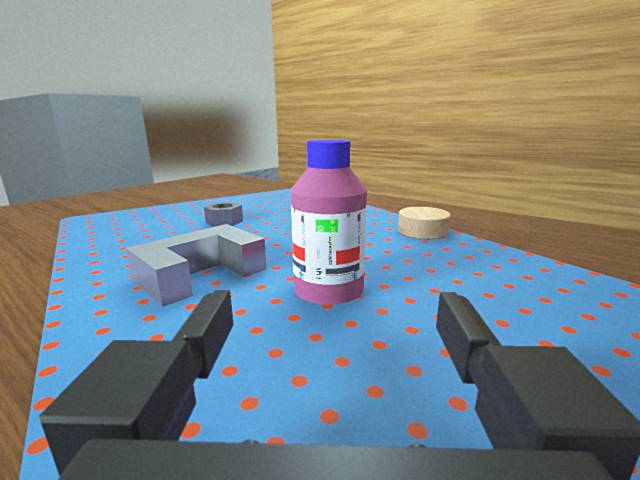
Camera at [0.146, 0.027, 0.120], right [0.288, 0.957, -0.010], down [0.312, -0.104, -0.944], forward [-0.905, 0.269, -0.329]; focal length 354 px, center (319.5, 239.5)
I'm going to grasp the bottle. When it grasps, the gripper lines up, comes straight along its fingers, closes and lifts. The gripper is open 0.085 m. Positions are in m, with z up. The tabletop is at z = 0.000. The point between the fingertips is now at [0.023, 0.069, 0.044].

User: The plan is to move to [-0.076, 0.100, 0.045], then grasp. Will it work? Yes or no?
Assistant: Yes
